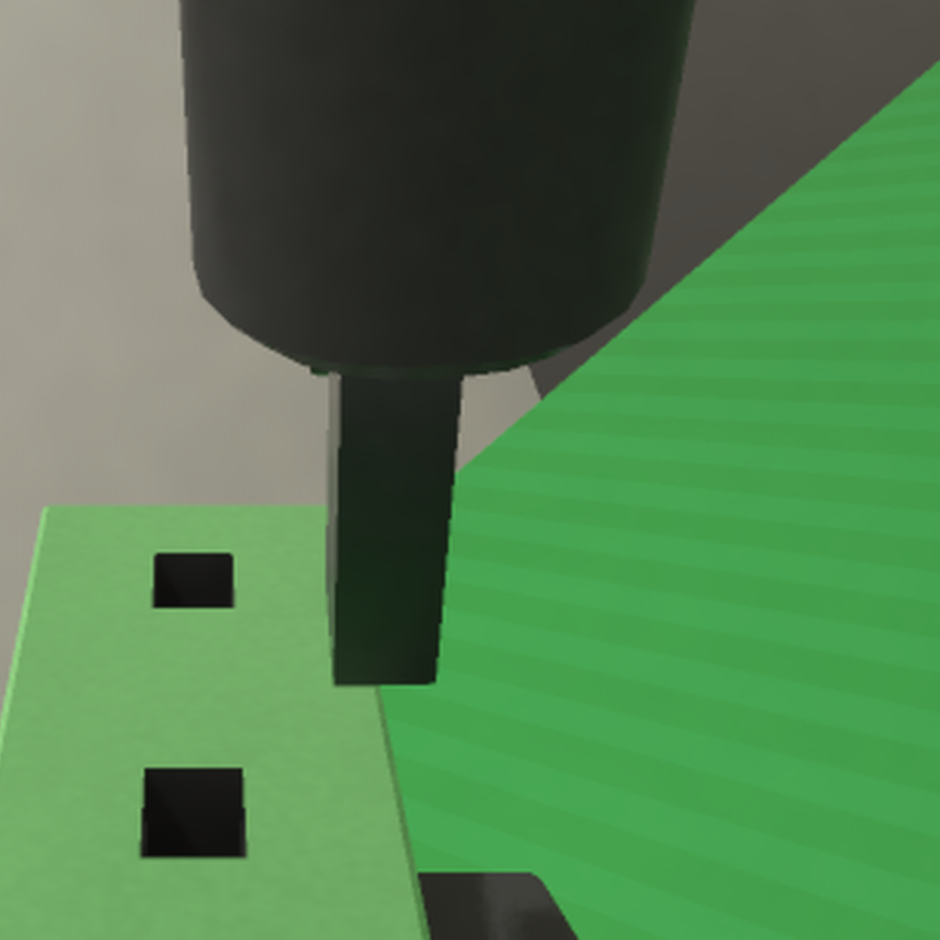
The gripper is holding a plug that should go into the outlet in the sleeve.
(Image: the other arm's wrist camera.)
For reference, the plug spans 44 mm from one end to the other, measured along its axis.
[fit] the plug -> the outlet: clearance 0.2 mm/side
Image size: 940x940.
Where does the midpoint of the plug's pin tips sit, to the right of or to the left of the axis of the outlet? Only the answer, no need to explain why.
Right
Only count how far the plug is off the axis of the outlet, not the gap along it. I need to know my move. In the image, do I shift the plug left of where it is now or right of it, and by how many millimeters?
Left of it, 7.6 mm
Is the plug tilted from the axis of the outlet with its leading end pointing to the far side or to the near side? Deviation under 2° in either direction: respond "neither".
Far side
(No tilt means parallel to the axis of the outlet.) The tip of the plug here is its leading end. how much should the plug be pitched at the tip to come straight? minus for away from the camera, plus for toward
+13.7°
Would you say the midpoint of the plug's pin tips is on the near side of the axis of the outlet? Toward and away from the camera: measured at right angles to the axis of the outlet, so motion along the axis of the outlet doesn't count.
No
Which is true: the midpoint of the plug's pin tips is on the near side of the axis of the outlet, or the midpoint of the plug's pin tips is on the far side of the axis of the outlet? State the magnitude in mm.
1.2 mm to the far side
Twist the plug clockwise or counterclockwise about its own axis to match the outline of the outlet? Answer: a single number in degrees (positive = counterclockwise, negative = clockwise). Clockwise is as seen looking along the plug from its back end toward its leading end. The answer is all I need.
1.0
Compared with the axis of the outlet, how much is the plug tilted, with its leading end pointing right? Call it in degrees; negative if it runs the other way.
2.0
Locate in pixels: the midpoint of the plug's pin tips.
[360, 477]
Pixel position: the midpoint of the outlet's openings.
[193, 681]
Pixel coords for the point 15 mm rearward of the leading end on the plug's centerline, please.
[372, 160]
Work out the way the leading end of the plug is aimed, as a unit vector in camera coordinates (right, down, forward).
[0.05, 0.69, 0.72]
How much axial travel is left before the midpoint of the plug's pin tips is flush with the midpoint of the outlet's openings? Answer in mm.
10.3 mm
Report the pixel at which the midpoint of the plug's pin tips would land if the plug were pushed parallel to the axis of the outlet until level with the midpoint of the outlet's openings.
[348, 673]
